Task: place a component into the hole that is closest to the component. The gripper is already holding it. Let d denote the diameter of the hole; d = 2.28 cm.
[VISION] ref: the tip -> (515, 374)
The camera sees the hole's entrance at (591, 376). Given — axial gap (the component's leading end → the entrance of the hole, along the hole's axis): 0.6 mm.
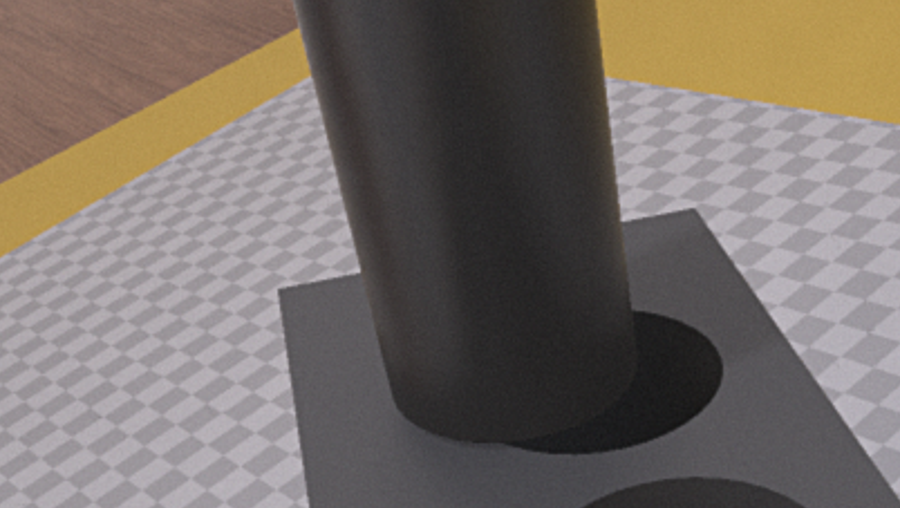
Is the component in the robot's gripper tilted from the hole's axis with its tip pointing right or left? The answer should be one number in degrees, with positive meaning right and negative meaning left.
0

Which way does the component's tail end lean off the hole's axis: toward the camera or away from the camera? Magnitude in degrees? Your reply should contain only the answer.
0 degrees
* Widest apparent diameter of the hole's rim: 265 px
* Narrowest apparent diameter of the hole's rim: 142 px
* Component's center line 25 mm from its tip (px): (464, 91)
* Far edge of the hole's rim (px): (578, 311)
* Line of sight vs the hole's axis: 58 degrees
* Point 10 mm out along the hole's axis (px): (576, 273)
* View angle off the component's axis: 58 degrees
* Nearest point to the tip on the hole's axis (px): (590, 370)
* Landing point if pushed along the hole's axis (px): (516, 380)
